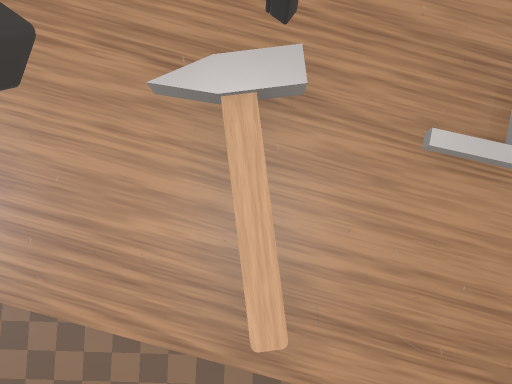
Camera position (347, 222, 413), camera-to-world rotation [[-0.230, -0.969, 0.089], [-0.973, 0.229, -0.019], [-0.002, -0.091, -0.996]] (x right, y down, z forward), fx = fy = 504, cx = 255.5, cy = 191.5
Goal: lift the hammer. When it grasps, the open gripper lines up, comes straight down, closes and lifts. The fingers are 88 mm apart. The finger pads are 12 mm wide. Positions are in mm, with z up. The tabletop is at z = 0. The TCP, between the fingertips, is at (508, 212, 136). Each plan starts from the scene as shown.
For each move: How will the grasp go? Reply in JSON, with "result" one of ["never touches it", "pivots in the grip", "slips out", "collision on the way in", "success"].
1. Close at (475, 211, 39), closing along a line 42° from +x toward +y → {"result": "never touches it"}
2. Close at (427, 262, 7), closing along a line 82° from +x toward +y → {"result": "collision on the way in"}
